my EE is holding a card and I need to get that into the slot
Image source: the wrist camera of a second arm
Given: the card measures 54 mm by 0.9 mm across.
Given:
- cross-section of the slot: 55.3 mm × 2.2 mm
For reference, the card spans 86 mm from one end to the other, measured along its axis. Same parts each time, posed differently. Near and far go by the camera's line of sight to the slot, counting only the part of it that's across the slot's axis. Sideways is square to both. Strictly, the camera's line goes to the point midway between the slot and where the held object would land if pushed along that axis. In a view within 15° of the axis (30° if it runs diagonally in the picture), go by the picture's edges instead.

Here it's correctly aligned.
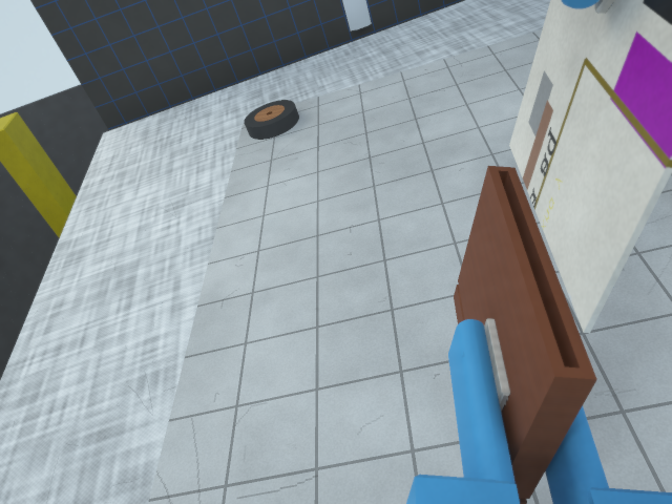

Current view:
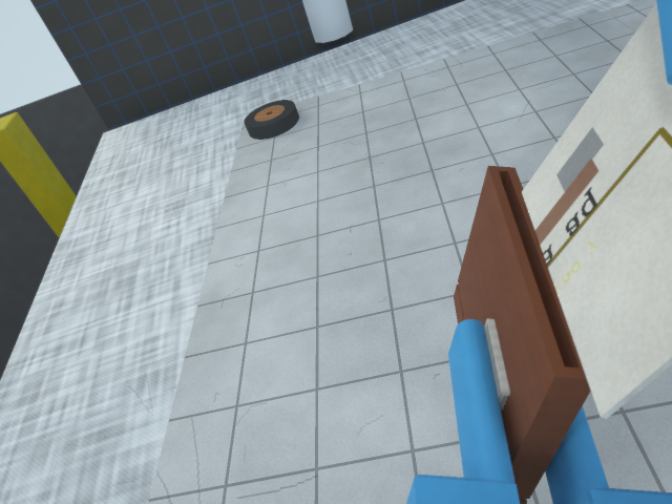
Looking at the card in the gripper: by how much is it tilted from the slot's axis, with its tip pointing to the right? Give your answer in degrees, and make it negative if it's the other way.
-16

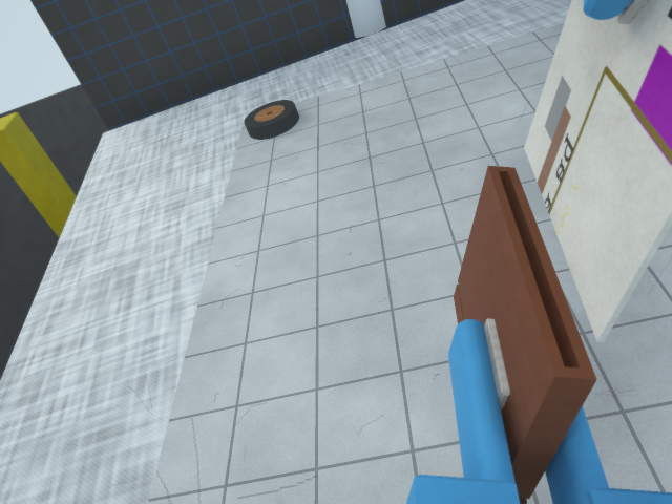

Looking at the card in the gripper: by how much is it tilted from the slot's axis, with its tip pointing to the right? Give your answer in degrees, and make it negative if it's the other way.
-1

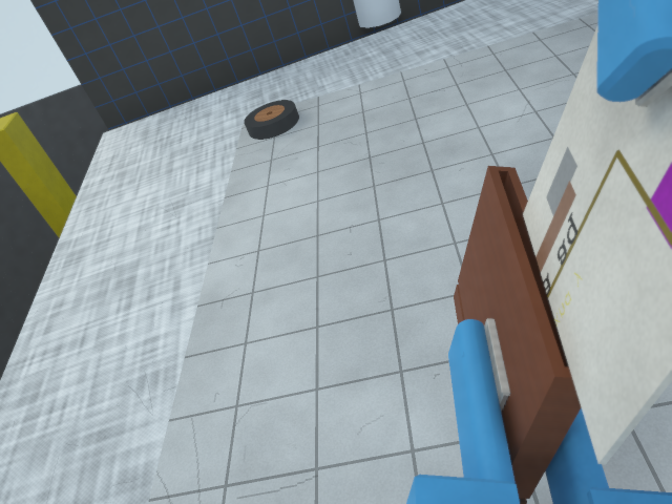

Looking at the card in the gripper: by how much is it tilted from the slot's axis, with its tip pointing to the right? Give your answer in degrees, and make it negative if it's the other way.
-3

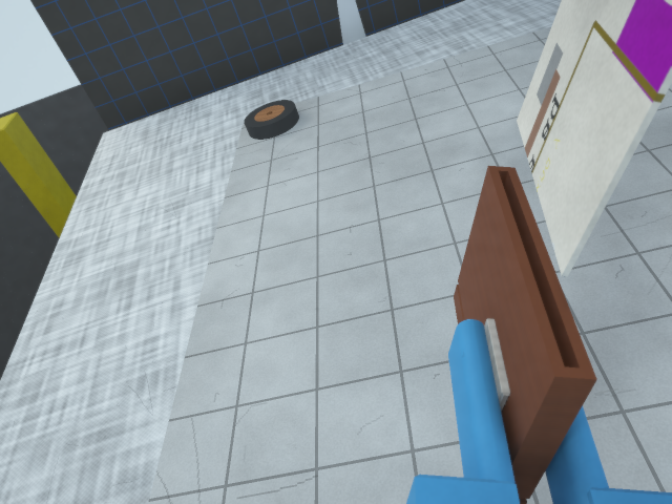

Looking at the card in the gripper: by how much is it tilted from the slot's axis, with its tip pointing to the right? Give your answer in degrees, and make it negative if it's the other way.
-4

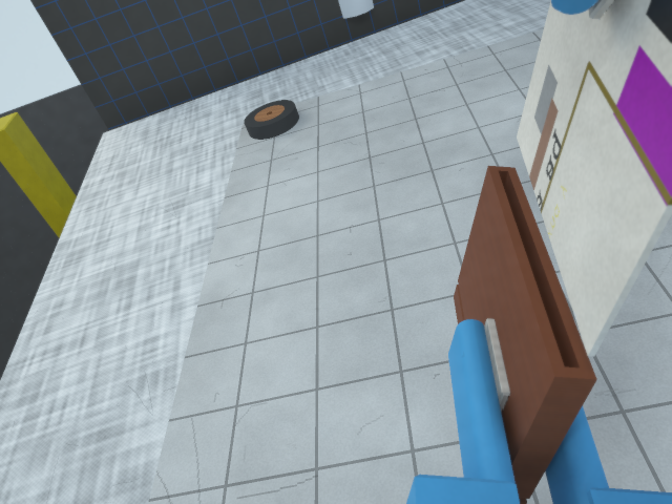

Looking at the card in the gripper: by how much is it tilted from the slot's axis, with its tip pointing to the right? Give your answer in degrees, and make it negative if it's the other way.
1

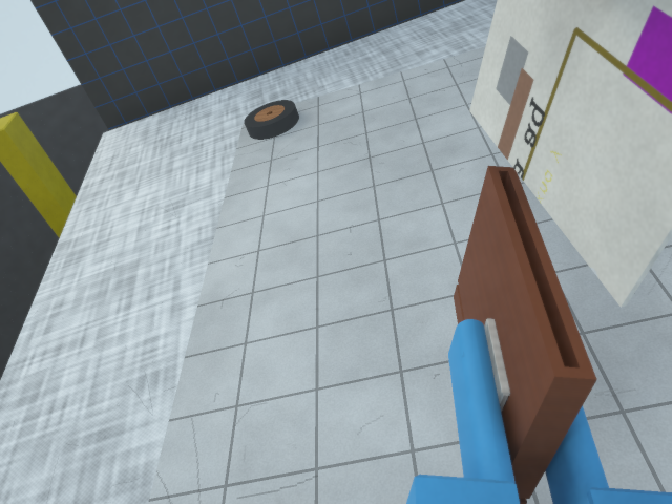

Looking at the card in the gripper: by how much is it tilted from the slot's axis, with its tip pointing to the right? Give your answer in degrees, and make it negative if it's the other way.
-2

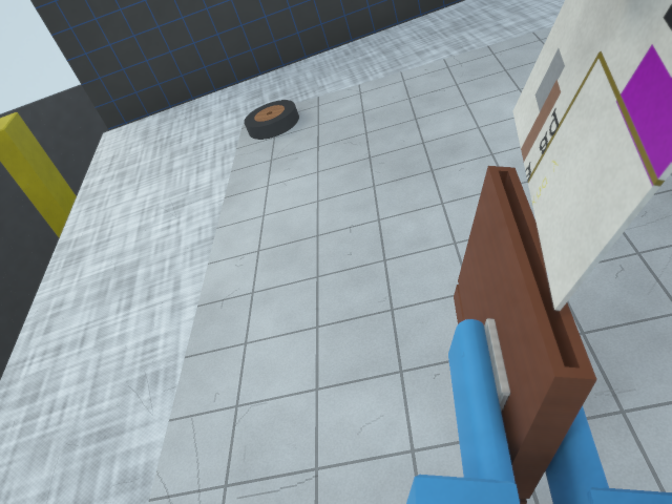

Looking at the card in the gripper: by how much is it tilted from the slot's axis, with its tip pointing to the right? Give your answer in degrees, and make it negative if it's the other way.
-9
